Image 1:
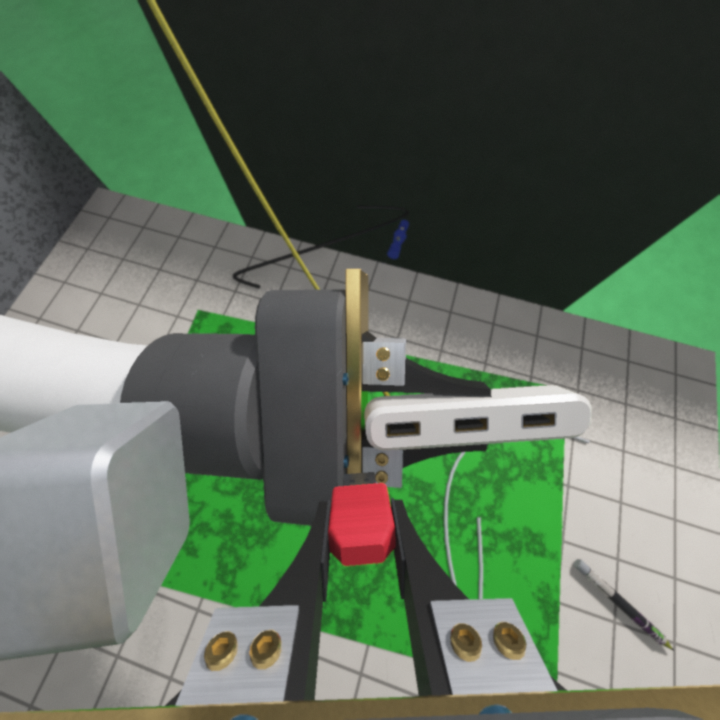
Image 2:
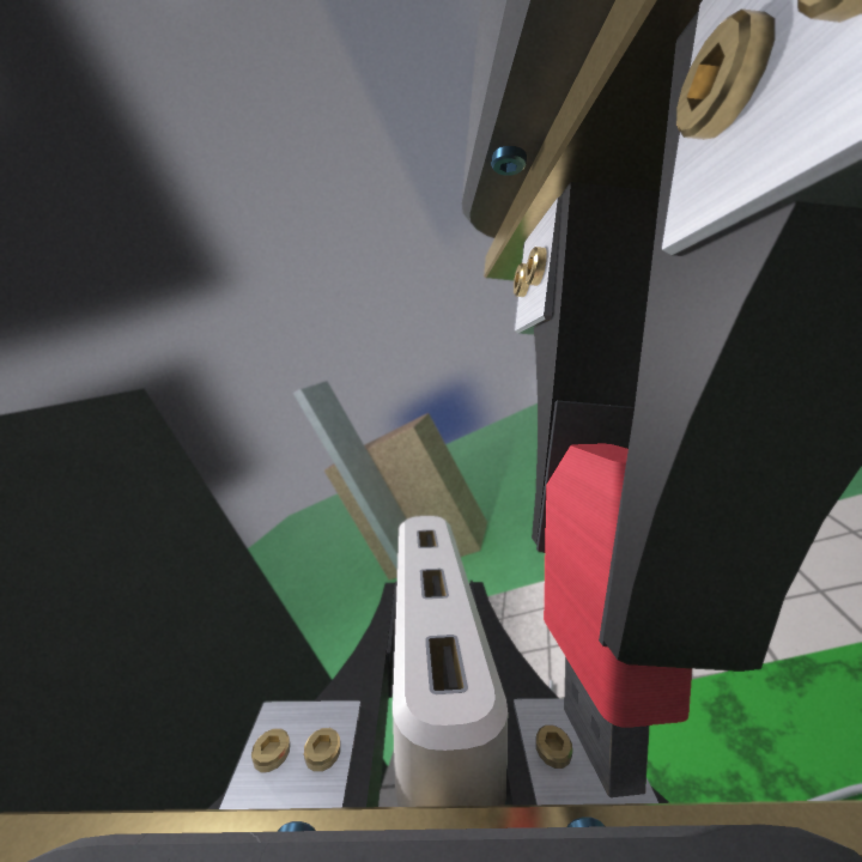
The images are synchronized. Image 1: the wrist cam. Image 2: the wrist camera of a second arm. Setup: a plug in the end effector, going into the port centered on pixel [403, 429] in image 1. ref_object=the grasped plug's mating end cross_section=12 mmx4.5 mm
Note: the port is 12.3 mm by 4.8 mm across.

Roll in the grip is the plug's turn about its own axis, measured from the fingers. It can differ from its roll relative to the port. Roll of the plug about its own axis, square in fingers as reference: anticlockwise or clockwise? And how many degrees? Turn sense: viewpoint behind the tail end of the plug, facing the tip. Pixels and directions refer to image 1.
Anticlockwise, 3 deg
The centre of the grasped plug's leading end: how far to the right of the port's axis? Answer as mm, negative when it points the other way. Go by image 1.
-19.9
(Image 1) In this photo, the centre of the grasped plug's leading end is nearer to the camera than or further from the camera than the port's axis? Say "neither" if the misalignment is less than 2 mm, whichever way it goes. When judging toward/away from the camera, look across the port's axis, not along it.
Further
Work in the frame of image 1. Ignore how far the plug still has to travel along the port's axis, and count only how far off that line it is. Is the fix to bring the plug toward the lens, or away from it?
Toward the lens, 15.7 mm.
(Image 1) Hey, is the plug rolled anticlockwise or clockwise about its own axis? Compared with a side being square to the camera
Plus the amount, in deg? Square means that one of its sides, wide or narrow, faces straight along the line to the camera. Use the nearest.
Anticlockwise, 2 deg
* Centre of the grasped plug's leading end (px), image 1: (359, 478)
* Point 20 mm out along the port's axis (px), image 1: (413, 453)
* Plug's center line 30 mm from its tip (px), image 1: (361, 532)
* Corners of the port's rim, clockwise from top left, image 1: (386, 424), (419, 422), (419, 434), (387, 436)
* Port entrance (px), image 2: (444, 661)
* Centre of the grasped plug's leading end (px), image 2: (599, 747)
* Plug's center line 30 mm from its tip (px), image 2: (609, 523)
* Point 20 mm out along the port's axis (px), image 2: (443, 551)
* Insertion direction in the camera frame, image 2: [0.02, 0.99, 0.13]
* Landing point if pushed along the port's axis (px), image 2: (599, 752)
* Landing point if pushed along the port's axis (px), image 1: (359, 477)
